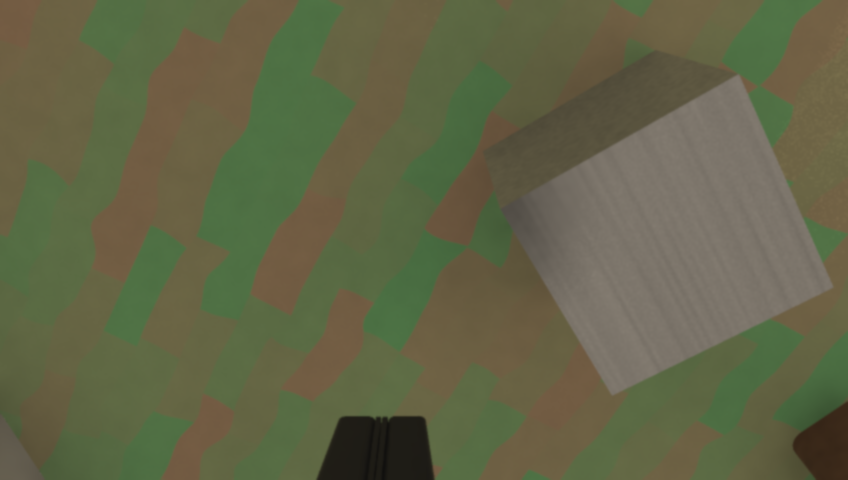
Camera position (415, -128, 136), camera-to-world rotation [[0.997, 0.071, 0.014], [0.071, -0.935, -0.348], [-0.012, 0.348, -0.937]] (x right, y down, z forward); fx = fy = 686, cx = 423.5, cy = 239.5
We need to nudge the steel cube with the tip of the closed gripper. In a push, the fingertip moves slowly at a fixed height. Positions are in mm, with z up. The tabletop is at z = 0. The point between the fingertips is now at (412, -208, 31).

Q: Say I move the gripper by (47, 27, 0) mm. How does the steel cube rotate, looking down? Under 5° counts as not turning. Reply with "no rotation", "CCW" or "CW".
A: CCW
